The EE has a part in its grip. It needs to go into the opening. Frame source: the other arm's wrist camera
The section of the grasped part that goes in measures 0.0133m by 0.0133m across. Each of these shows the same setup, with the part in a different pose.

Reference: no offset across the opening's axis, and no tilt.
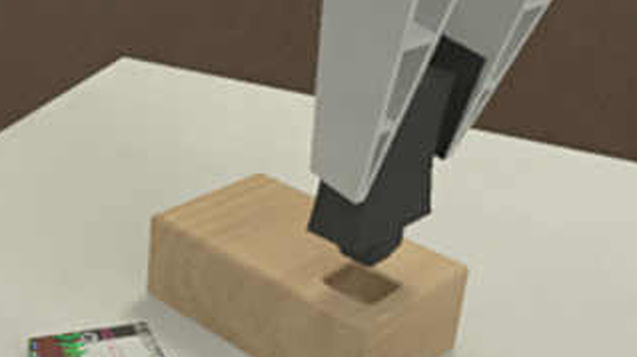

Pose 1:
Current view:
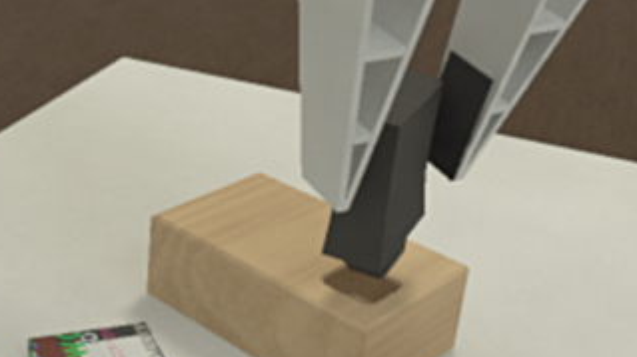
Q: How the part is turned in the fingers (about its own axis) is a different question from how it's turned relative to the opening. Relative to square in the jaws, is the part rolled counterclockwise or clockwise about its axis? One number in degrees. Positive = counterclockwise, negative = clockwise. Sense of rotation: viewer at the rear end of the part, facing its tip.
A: 27
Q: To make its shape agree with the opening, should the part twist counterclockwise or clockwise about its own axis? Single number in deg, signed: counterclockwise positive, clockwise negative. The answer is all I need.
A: -14
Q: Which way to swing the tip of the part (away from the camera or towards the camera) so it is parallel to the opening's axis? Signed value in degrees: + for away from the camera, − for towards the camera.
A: -3
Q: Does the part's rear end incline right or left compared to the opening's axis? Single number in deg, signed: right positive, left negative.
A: -1
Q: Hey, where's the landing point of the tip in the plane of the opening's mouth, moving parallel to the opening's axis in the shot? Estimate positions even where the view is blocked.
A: (367, 282)
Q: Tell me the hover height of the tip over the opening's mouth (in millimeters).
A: 4.9

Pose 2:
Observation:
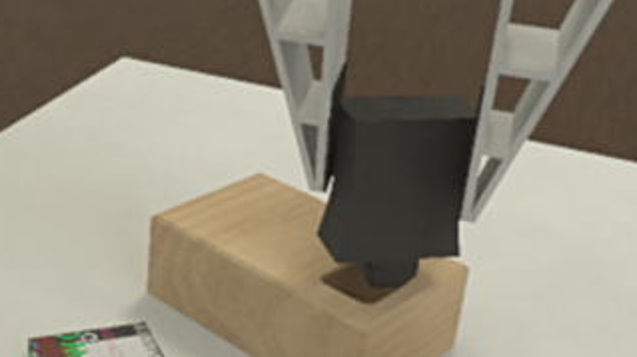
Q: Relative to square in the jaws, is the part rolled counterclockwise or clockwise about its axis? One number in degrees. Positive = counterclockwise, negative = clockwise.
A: 31
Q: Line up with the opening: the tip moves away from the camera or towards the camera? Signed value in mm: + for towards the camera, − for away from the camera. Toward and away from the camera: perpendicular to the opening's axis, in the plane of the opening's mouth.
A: 3.5
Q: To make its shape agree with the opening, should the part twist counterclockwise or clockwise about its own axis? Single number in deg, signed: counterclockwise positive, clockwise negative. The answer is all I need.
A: 33
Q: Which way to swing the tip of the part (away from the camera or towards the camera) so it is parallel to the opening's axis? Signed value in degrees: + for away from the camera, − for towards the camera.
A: 0
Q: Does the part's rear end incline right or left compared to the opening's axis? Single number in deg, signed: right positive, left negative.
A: 0
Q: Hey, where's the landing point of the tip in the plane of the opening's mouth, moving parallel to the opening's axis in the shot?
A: (381, 278)
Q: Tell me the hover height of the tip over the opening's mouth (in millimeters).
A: 0.1

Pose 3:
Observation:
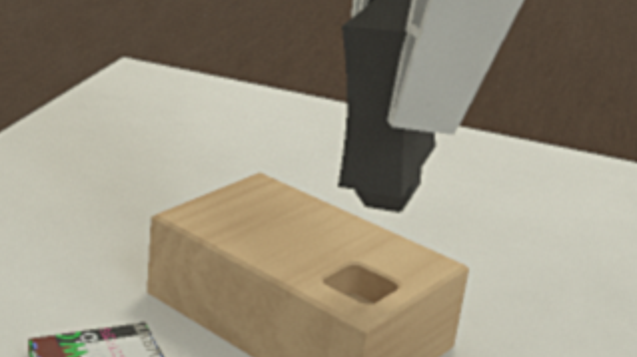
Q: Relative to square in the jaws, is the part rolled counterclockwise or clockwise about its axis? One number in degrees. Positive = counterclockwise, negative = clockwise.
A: -32
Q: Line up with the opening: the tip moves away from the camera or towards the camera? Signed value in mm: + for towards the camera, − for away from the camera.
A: -4.6
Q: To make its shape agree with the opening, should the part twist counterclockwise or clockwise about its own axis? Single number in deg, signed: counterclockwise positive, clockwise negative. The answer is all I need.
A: -19
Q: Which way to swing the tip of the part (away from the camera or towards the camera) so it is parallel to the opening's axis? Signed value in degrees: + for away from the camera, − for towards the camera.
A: 1
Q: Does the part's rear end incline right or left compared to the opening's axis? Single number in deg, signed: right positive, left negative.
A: -6
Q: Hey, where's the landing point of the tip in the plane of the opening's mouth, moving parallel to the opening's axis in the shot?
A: (373, 293)
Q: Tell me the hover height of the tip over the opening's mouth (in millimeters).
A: 25.1

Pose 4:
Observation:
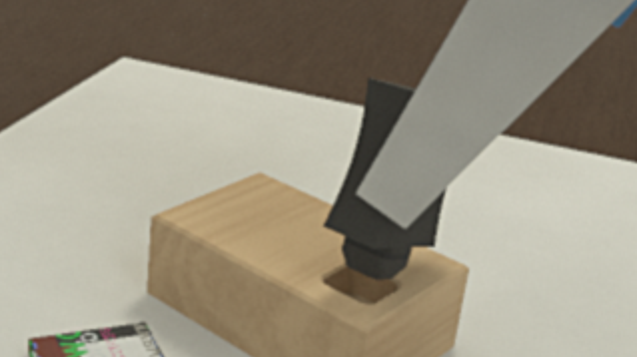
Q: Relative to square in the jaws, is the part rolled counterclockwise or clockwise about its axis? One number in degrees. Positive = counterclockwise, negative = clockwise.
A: -17
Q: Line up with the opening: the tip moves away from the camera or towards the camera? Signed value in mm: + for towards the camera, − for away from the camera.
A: -1.1
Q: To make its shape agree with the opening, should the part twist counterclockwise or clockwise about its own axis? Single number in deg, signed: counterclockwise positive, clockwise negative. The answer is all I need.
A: -2
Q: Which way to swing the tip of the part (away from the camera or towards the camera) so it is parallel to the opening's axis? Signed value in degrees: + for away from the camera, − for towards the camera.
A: 18
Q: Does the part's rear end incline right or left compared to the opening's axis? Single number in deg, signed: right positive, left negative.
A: 9
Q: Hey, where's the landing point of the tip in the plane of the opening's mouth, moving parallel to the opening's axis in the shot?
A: (367, 284)
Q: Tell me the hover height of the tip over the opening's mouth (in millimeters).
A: 3.6

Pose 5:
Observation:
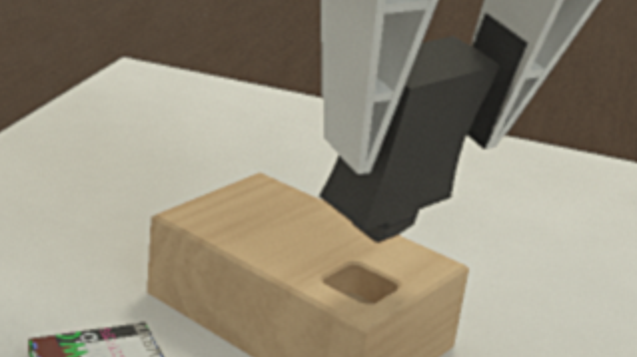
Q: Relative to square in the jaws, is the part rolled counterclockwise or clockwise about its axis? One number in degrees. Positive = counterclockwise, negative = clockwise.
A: 10
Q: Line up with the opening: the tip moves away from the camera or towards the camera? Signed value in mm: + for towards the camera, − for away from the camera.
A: -1.0
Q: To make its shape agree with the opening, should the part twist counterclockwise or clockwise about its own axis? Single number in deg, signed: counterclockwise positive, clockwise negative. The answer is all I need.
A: 6
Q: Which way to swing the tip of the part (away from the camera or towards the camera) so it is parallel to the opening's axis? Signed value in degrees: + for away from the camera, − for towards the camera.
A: -6
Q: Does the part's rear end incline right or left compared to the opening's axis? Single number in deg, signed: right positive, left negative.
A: 8
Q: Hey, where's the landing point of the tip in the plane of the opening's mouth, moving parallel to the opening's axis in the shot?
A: (366, 284)
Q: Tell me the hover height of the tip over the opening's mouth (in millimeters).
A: 16.0

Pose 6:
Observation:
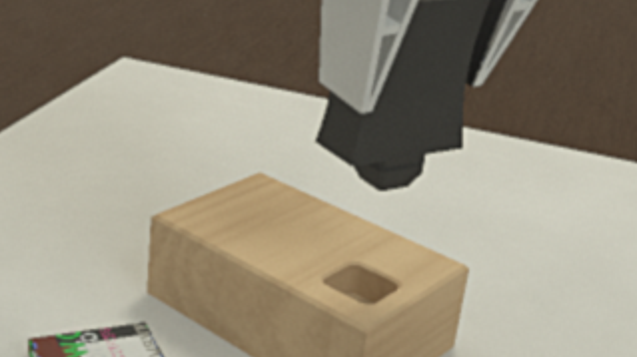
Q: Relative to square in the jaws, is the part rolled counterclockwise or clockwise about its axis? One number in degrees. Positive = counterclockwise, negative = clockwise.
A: -10
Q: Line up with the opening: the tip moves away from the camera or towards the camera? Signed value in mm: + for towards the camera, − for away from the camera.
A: -1.0
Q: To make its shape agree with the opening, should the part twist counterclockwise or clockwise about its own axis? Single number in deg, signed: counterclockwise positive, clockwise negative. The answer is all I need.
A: 18
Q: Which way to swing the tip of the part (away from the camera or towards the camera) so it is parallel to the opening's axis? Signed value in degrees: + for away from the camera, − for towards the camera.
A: 1
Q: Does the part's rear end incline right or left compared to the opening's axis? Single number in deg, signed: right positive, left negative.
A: 0
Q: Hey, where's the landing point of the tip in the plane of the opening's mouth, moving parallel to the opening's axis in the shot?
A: (367, 284)
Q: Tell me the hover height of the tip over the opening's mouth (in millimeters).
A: 28.9

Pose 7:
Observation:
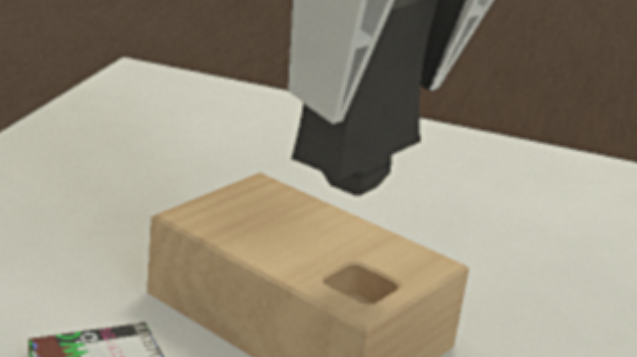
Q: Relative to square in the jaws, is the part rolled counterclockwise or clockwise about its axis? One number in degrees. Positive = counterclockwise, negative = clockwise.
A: 1
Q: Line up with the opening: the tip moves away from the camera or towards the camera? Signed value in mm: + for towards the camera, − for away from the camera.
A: 1.9
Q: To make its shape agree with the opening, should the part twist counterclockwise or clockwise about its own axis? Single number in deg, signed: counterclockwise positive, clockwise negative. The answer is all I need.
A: 1
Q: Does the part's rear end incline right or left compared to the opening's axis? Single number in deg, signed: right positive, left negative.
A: -2
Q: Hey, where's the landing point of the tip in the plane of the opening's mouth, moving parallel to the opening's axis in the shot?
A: (341, 274)
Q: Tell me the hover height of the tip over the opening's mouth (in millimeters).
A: 25.2
